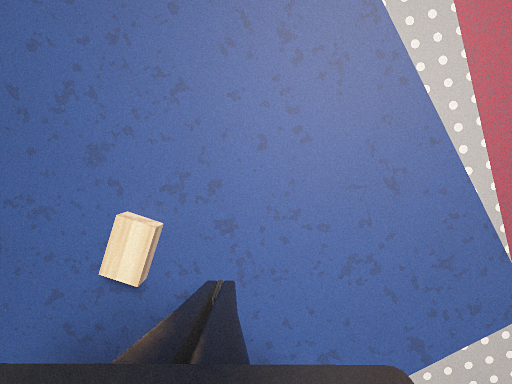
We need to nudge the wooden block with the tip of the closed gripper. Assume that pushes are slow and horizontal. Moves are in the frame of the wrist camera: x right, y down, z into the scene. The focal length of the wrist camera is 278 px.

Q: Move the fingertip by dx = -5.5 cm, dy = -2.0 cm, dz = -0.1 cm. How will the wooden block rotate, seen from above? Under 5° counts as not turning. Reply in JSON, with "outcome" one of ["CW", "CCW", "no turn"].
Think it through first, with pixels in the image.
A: The push goes from [220, 291] to [124, 257].
In the image, it goes mostly left.
The center of mass is at [132, 248].
The push's line passes below the center of mass.
Pushing left, below the center of mass, turns it clockwise.
Answer: {"outcome": "CW"}
